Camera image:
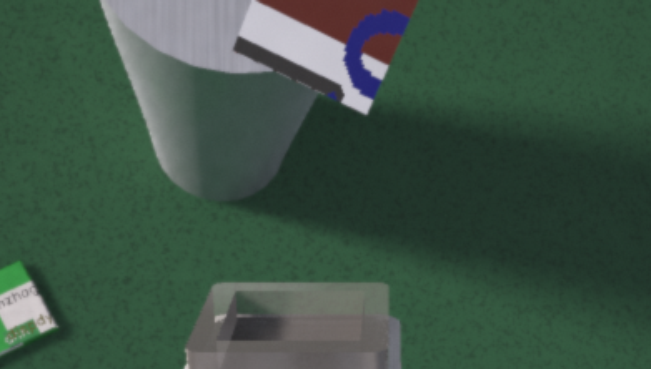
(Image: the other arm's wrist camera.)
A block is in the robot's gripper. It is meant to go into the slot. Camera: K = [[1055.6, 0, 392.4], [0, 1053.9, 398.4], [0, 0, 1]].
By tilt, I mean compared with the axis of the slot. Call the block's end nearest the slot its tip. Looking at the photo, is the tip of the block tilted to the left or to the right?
To the left.
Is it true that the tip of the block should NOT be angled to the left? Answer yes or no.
yes
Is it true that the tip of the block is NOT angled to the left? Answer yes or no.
no
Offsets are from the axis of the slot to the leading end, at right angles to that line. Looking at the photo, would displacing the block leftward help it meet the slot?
Yes
